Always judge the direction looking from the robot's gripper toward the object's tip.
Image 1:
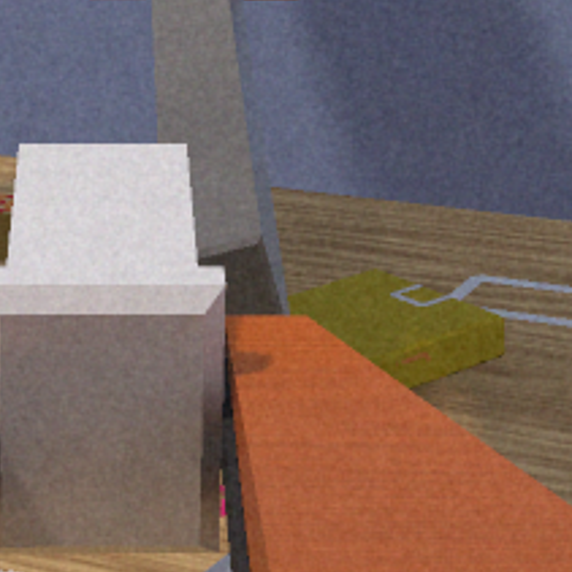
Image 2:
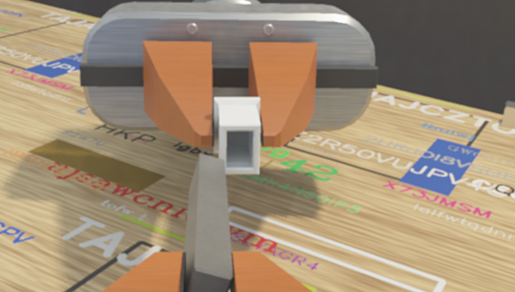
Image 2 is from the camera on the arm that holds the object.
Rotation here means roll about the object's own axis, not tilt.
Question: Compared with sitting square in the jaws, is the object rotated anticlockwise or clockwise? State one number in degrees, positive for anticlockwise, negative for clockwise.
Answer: -16
